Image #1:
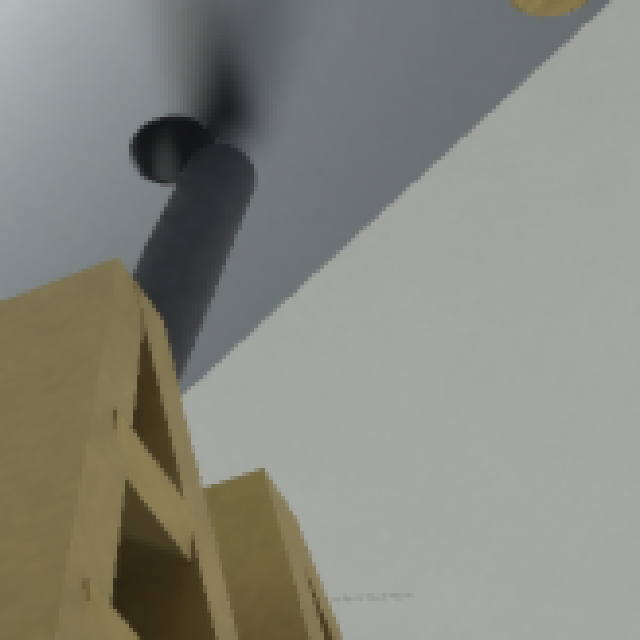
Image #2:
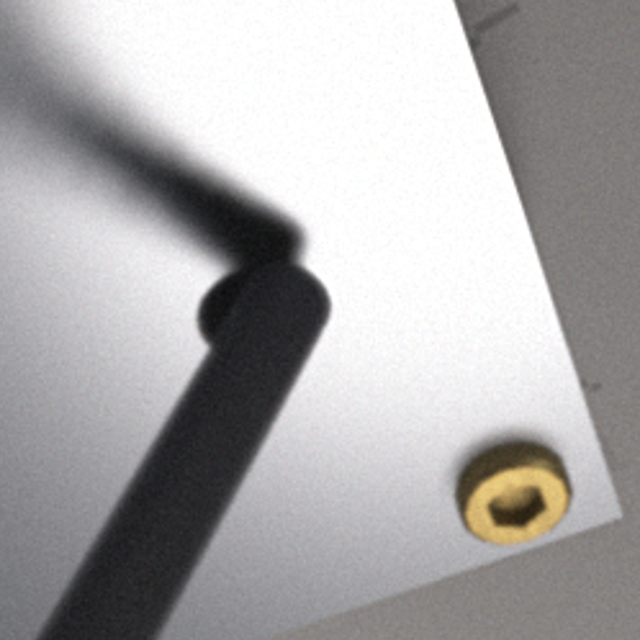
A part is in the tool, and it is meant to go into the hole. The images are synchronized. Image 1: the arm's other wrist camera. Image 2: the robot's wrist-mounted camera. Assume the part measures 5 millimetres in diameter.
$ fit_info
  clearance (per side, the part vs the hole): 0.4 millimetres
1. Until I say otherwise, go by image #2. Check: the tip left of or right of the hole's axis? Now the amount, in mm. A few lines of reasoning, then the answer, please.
Tip at (288, 302), hole at (250, 313)
Gap along the axis ≈ 2.9 mm
Pushed straight in, it lands at (283, 272)
Its miss has a component of 38.6 px right
Scale that way ≈ 18.11 px/mm
Offset = 38.6 / 18.11 = 2.1 mm
Final answer: Right, 2.1 mm
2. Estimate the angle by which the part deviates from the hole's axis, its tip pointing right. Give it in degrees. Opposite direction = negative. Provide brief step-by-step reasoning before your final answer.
Tip at (288, 302)
20 mm back along its center line: (167, 516)
If it were straight, that would be at (330, 537)
The difference has a component of 157.4 px left
At about 20.6 px/mm, that's 157.4 / 20.6 = 7.6 mm
Its rear end leans asin(7.6 / 20) = 22° that way, so its tip points right
Final answer: 22
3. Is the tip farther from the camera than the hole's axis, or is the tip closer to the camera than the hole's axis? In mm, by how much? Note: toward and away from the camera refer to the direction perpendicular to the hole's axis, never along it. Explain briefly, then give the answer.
Image #2: tip at (288, 302), hole at (250, 313)
Image #1: tip at (219, 178), hole at (173, 151)
Let g be the gap along the axis, d the offset away from image #2's camera, and s the offset to the right in image #2
s ≈ 2.1 mm
In image #2 it looks -0.2 mm out along the axis: 0.58 g + 0.82 d - 0.01 s = -0.2
In image #1 it looks 3.1 mm across the axis (right is positive): -0.77 d + 0.64 s = 3.1
Solving: g = 2.9 mm, d = -2.3 mm
Final answer: Closer, 2.3 mm
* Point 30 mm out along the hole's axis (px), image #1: (182, 474)
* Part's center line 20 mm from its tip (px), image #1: (171, 287)
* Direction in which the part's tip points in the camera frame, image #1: [0.23, -0.43, 0.87]
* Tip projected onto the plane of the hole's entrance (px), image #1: (218, 151)
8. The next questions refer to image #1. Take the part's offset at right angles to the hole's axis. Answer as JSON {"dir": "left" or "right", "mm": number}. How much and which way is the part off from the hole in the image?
{"dir": "right", "mm": 3.1}
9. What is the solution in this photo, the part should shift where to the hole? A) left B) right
A
